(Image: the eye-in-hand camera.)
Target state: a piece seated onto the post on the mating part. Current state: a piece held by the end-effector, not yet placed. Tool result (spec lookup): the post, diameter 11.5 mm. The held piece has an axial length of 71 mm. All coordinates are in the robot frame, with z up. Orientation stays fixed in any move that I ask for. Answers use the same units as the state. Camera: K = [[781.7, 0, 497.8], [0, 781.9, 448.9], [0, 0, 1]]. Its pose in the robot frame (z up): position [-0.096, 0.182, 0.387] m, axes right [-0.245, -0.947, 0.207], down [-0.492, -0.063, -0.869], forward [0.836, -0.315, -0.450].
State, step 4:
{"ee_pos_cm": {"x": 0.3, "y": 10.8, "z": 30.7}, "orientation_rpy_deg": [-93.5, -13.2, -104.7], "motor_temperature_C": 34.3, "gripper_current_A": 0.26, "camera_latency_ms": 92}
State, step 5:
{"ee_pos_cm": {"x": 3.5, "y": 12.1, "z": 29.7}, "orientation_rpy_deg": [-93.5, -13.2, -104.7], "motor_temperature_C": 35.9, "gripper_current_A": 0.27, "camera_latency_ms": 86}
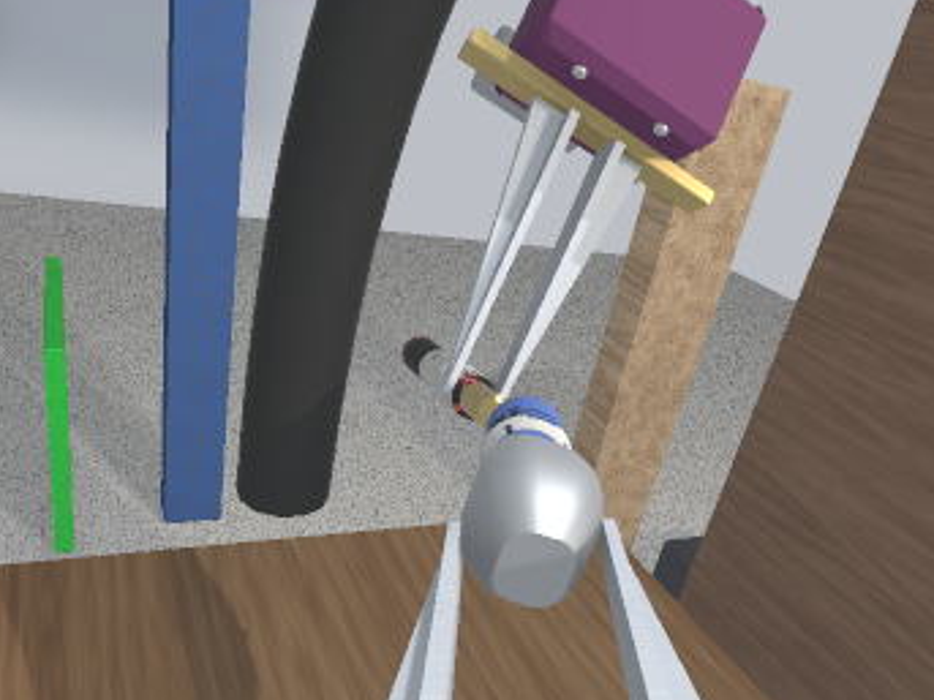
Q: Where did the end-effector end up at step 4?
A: {"x": 0.3, "y": 10.8, "z": 30.7}
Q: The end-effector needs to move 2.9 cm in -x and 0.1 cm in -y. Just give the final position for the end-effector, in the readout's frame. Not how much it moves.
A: {"x": 0.6, "y": 12.0, "z": 29.7}
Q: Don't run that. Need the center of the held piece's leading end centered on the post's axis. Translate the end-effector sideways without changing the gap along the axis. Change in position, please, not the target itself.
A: {"x": 0.0, "y": 0.2, "z": 0.0}
